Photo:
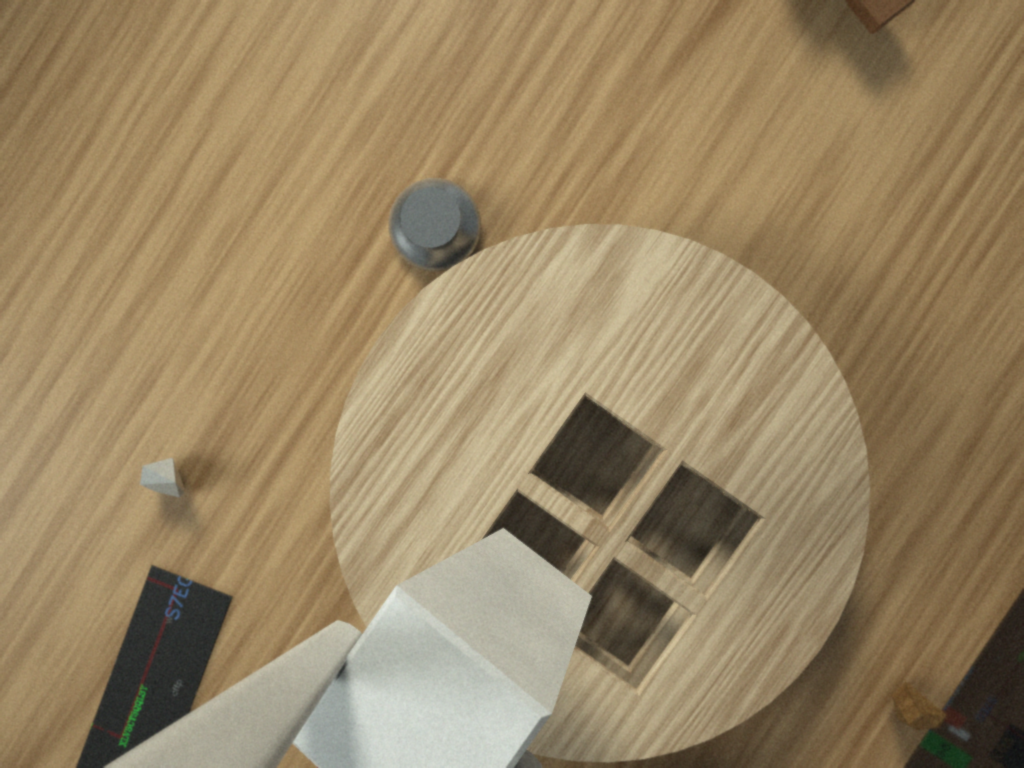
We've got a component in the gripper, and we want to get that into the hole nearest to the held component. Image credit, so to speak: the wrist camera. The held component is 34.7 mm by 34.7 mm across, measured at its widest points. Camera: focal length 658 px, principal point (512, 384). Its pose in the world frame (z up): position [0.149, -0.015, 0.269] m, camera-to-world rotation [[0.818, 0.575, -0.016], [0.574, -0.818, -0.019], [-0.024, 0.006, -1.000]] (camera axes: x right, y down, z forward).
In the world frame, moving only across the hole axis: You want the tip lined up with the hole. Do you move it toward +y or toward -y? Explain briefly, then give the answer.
Move to the right ≈ 4.3 mm, along [0.83, 0.56, 0.00]
Move further from the camera ≈ -3.3 mm, along [0.56, -0.83, 0.00]
y: 4.3 × 0.56 + -3.3 × -0.83 = 5.1 mm
Answer: +y
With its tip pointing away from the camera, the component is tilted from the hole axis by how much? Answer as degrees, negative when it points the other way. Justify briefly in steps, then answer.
Tip at (516, 605)
50 mm back along its center line: (478, 650)
If it were straight, that would be at (512, 675)
The difference has a component of 22.0 px nearer to the camera
At about 4.08 px/mm, that's 22.0 / 4.08 = 5.4 mm
Its back end leans asin(5.4 / 50) = 6° that way, so its tip points further from the camera
Answer: 6
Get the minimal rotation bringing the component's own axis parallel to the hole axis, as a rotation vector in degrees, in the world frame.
[0, 12, 0]
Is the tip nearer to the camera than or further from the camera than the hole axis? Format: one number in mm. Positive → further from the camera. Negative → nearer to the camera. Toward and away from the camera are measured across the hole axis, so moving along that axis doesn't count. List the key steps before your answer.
Tip at (516, 605), hole at (529, 558)
Gap along the axis ≈ 43.4 mm
Pushed straight in, it lands at (518, 566)
Its miss has a component of 8.5 px further from the camera
Scale that way ≈ 2.59 px/mm
Offset = 8.5 / 2.59 = 3.3 mm
Answer: 3.3
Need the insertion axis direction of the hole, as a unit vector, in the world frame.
[0.00, 0.00, -1.00]
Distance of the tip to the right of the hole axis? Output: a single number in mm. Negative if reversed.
-4.3
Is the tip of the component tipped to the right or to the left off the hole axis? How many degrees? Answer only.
right, 10 degrees
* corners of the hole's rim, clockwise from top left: (518, 492), (596, 547), (541, 624), (463, 569)
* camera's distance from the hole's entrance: 26.2 cm
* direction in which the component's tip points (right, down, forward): [0.19, 0.11, 0.98]
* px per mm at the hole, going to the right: 2.6
